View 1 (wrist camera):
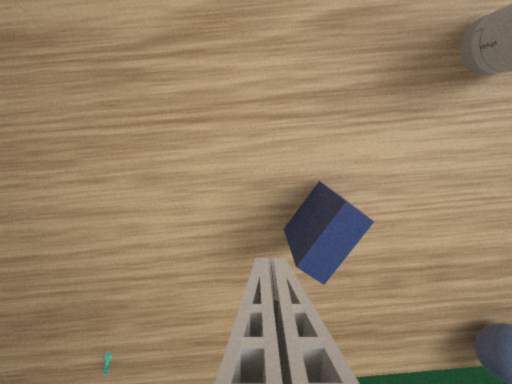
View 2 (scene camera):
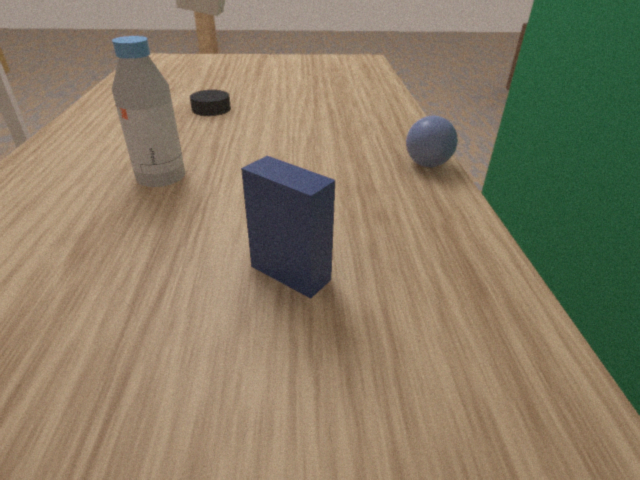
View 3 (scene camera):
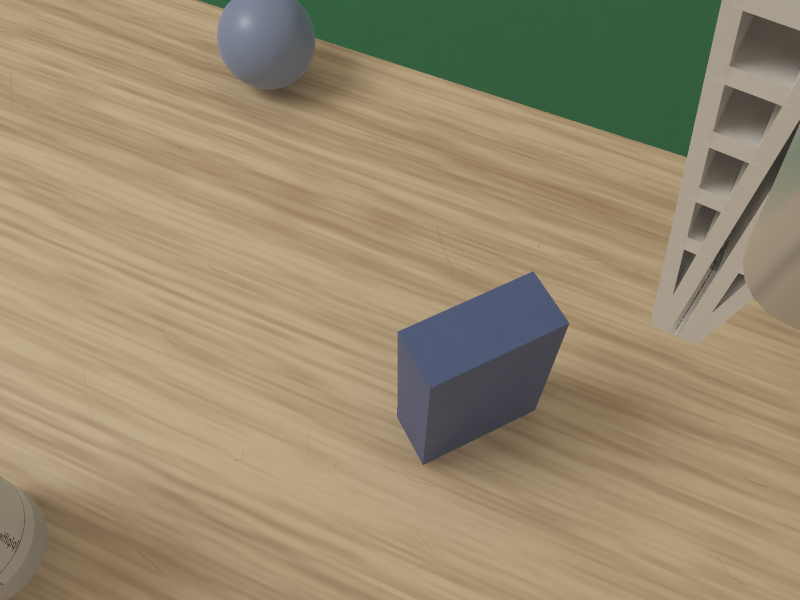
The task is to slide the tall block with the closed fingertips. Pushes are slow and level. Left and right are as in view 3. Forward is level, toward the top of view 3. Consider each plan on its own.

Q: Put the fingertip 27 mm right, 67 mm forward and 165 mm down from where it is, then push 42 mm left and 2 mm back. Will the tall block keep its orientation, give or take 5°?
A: No

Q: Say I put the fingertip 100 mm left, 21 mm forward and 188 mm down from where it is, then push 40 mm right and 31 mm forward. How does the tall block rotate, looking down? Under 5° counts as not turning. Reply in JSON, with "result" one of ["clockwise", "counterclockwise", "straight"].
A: {"result": "clockwise"}

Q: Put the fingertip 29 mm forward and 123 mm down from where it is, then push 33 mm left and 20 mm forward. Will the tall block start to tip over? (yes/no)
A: yes

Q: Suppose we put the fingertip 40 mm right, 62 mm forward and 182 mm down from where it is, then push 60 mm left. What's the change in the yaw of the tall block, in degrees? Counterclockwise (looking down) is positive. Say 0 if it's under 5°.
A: 20

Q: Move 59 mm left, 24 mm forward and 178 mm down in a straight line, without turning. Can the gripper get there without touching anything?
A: No

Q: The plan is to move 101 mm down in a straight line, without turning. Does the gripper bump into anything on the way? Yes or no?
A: No
